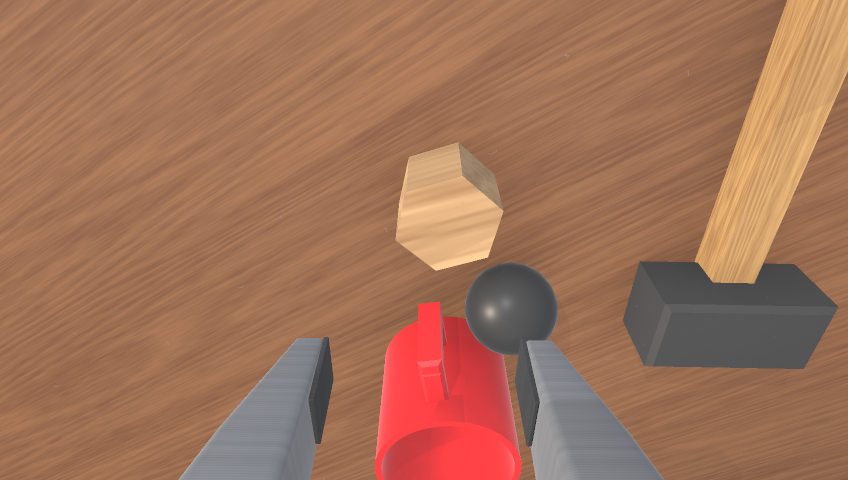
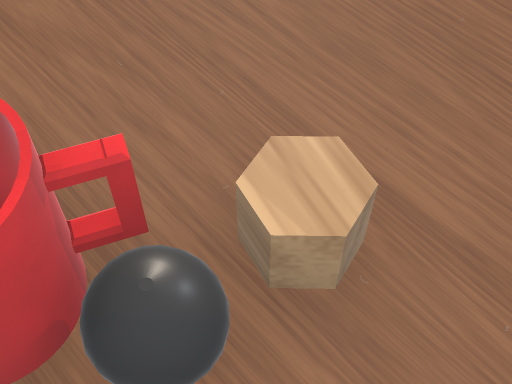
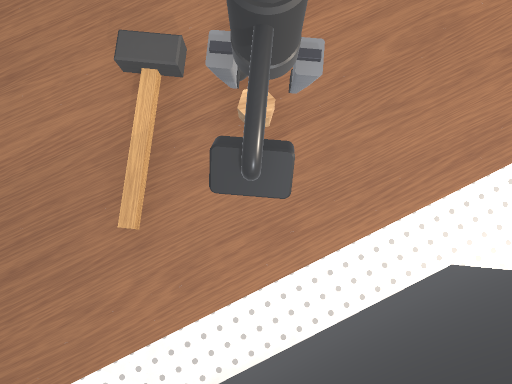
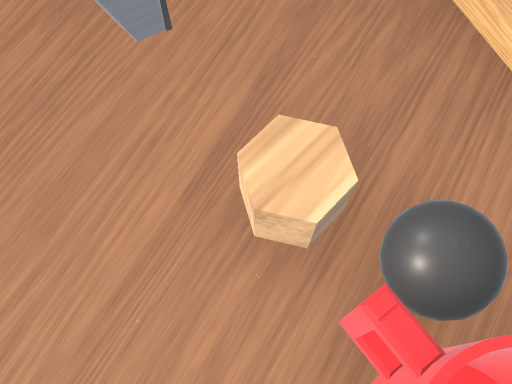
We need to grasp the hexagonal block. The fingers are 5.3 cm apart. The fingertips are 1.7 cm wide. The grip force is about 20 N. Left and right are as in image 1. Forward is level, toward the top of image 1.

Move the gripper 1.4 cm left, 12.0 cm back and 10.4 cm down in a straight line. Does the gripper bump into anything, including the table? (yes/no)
yes
